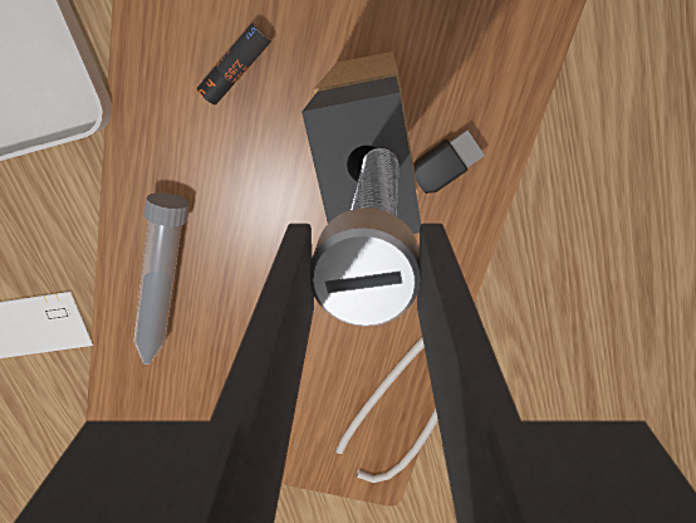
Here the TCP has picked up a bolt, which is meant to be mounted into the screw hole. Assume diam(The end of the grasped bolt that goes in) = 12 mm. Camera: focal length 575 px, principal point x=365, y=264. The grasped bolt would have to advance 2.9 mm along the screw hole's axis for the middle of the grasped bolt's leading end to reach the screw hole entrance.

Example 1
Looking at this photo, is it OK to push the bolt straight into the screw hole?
No. Swing the bolt's rear end 3 degrees right and 3 degrees up in the image, pivoting on its tip. Move the bolt 4.7 mm left and 0.6 mm down in the image. Then push it straight in.
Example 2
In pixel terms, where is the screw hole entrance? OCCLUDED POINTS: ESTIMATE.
x=366, y=164
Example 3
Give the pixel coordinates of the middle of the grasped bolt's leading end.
x=380, y=165
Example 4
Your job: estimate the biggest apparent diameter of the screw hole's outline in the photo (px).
40 px
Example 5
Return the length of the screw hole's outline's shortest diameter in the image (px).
39 px
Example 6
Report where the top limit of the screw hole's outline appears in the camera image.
x=366, y=145
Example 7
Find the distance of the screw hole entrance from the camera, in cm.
19.1 cm
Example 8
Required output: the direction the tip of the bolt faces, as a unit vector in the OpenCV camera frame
[0.07, -0.46, 0.89]
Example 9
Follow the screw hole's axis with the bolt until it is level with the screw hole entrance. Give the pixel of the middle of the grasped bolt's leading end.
x=380, y=163
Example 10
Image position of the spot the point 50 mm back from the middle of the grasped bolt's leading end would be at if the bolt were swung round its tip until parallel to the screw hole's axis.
x=380, y=216
